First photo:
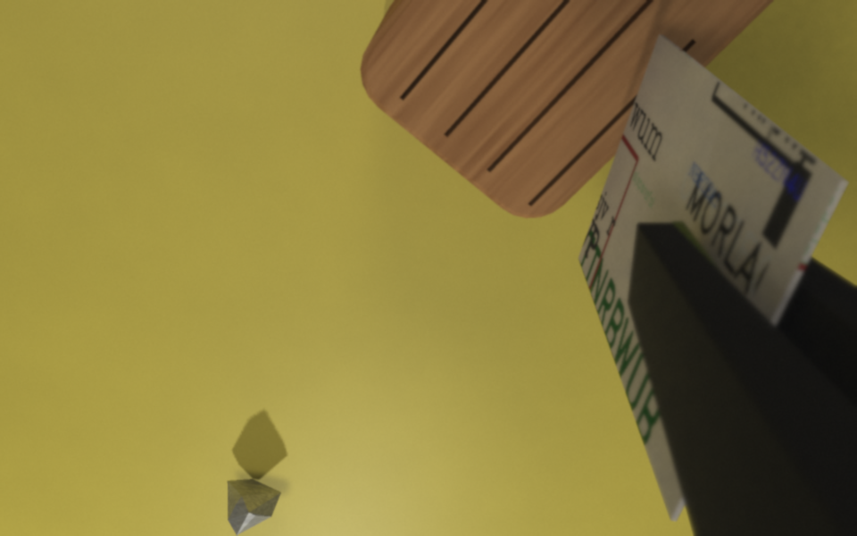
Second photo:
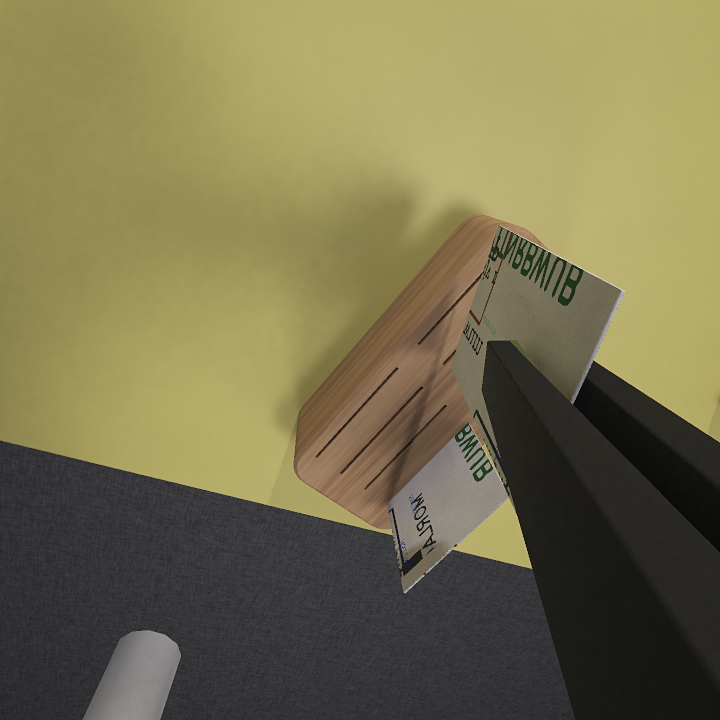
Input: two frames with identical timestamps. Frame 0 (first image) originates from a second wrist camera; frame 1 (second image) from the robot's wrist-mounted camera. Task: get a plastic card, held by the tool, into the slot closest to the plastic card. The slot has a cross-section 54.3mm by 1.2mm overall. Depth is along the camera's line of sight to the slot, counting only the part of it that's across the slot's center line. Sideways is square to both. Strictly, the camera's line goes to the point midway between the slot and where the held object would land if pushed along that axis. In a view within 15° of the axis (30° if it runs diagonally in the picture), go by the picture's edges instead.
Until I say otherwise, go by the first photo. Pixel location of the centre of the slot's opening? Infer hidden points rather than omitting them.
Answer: (607, 127)
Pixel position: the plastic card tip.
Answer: (617, 153)
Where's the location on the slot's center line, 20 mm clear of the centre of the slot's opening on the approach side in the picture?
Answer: (619, 156)
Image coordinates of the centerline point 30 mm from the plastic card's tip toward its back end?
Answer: (649, 205)
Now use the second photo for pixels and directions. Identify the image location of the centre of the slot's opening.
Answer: (465, 293)
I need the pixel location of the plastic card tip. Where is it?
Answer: (474, 300)
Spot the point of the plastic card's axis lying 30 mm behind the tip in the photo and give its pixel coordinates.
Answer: (495, 326)
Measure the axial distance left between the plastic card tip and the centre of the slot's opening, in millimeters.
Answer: 15 mm
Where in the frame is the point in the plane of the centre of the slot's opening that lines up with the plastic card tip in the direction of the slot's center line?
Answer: (463, 290)
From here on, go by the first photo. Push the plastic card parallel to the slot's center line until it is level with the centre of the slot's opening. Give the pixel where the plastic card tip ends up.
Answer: (609, 132)
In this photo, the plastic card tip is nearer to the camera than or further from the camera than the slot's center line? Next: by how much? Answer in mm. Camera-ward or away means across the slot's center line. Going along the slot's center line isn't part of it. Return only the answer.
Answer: Further, 1 mm
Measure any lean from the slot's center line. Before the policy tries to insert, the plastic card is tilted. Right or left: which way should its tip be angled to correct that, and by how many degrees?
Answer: Right, 3 degrees
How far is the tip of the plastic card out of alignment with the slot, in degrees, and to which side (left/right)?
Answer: 3 degrees, left
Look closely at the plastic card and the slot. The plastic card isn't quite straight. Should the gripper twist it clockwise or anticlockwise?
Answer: clockwise
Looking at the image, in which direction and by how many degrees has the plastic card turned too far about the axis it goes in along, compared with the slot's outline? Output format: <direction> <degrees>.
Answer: counterclockwise 26
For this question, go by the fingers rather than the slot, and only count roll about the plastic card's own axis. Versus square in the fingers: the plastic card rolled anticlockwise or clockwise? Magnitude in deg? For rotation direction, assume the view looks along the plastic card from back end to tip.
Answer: Clockwise, 13 degrees
